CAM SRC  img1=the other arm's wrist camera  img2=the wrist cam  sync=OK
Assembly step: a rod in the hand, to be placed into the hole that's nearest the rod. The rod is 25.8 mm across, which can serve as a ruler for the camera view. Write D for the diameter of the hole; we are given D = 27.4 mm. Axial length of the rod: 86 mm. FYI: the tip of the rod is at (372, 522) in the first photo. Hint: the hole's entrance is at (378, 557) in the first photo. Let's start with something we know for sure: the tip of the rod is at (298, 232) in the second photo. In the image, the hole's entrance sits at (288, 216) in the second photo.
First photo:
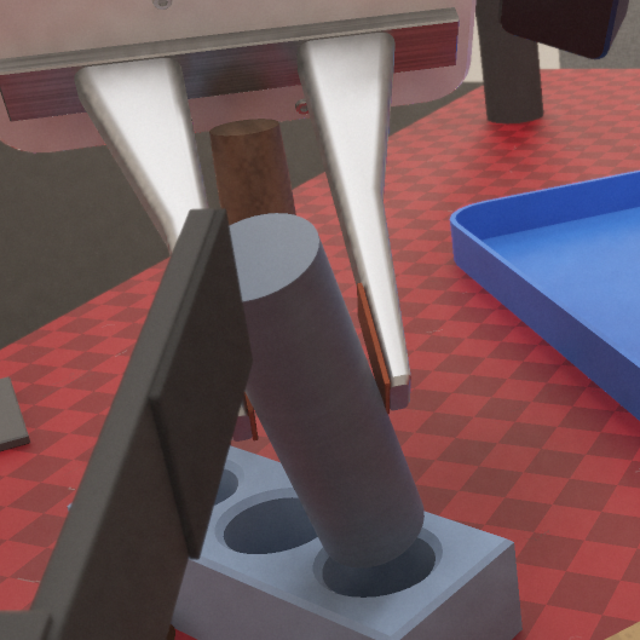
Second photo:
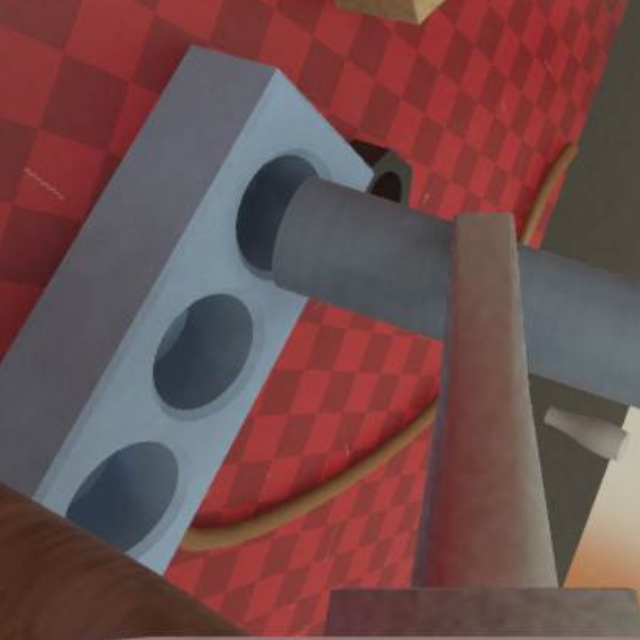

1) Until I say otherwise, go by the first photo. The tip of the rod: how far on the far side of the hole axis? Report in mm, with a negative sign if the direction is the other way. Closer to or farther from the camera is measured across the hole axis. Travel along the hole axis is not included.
4
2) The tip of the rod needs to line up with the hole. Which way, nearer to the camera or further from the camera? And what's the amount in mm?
Nearer, 4 mm
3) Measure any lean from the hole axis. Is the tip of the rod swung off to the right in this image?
Yes.
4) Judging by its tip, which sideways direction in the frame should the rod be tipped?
Left
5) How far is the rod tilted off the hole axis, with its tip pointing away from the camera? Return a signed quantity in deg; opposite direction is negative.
19
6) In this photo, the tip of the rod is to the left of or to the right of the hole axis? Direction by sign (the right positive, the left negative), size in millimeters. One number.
0
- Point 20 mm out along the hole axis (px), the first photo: (367, 485)
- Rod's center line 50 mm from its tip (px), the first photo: (310, 382)
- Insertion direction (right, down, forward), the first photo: [0.08, 0.92, 0.38]
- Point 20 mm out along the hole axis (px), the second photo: (356, 241)
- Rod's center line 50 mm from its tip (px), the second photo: (515, 304)
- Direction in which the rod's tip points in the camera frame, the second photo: [-0.95, -0.31, 0.06]
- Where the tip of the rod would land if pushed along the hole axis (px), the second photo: (274, 223)
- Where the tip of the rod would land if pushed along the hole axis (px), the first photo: (376, 548)
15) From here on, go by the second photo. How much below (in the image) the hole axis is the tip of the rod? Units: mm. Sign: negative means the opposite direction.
3
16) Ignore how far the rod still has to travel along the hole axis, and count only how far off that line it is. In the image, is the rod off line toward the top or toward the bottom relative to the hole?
Toward the bottom
